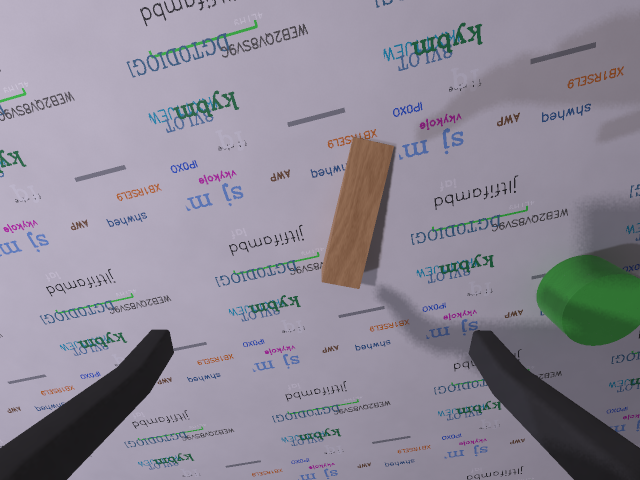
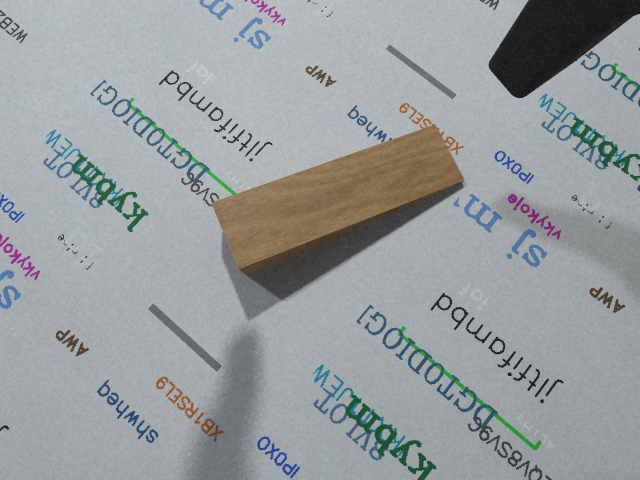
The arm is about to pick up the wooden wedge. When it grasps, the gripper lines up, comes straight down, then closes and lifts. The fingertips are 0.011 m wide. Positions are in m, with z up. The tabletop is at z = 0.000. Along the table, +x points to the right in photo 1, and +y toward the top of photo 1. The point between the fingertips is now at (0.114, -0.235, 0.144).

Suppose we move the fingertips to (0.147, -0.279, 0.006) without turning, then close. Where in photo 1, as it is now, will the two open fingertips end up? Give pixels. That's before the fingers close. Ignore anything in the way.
(298, 269) and (427, 269)

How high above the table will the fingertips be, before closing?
0.006 m

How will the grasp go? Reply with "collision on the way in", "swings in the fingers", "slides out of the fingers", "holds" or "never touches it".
holds
